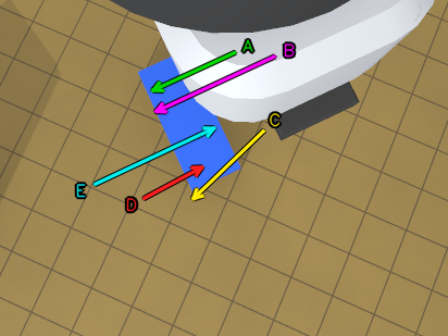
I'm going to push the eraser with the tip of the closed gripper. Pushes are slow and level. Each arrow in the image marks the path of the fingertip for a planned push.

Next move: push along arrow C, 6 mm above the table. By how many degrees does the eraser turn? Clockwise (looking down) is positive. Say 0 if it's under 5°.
37
